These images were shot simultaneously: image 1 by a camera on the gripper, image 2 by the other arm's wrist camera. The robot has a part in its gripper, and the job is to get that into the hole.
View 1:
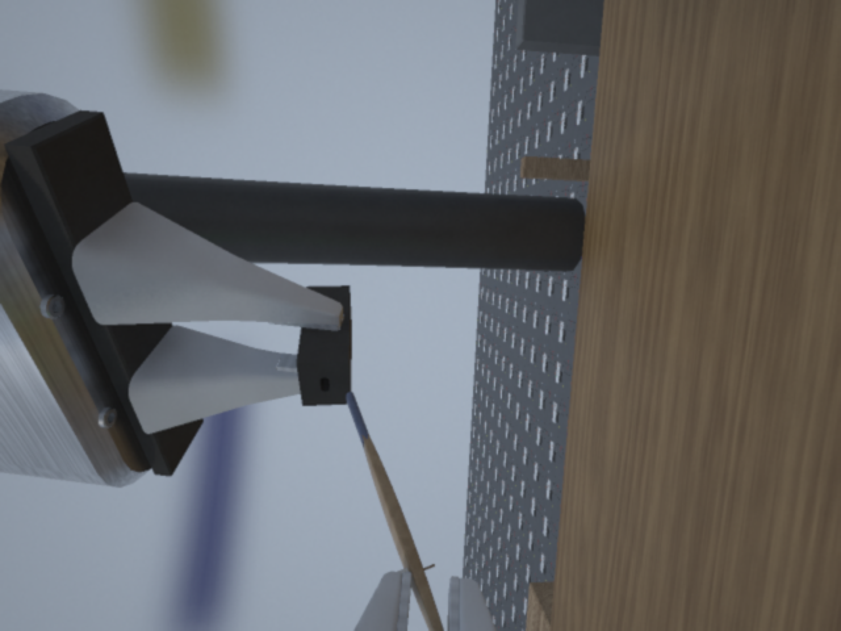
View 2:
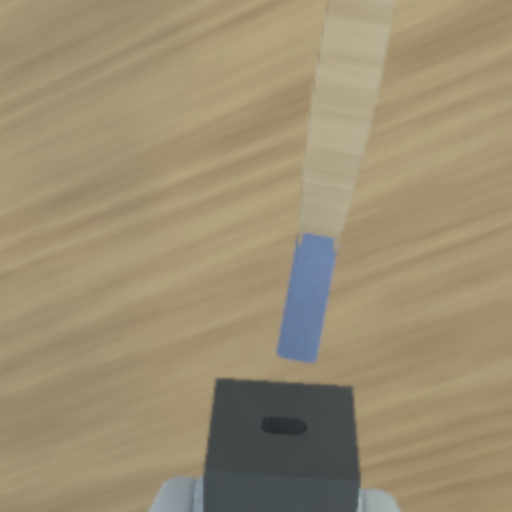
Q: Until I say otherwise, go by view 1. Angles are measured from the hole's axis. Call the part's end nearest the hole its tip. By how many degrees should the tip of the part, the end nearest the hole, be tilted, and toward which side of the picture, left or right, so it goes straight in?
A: 17° to the right
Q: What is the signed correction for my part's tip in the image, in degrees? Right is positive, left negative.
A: 17°
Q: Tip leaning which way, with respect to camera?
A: Toward the camera.
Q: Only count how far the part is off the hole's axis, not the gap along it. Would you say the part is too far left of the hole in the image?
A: No
